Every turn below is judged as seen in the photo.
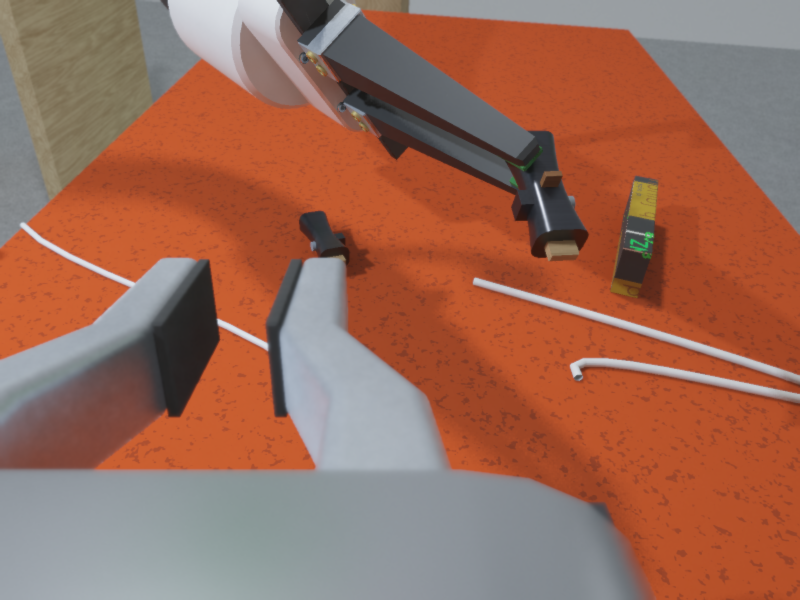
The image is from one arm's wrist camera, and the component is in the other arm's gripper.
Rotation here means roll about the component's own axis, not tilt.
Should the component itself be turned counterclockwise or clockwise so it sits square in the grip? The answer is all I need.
Counterclockwise

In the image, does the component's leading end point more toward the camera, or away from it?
Toward
